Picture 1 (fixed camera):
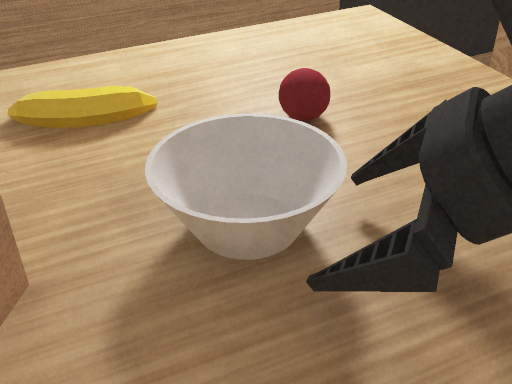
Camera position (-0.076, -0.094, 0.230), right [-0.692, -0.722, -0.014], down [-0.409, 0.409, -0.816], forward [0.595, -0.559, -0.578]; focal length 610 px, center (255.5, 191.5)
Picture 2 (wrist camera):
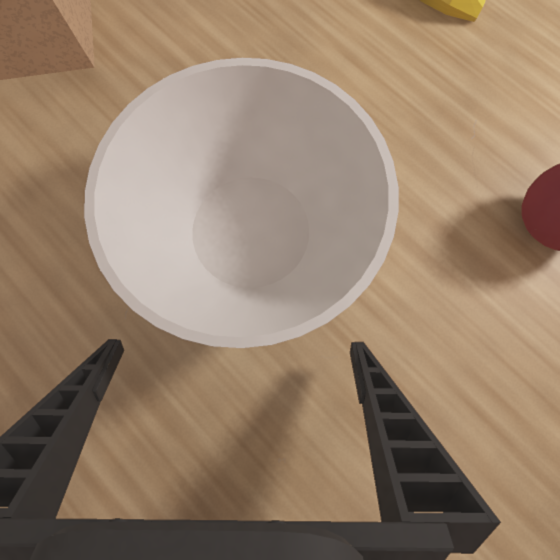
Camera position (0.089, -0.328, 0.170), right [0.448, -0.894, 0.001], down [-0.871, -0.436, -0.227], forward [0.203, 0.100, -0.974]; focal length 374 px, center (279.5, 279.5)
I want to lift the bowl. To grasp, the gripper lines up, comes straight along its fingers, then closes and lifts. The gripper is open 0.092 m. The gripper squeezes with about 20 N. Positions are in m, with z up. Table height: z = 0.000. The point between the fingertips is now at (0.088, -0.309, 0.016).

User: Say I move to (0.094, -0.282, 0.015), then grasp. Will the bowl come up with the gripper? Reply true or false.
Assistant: false
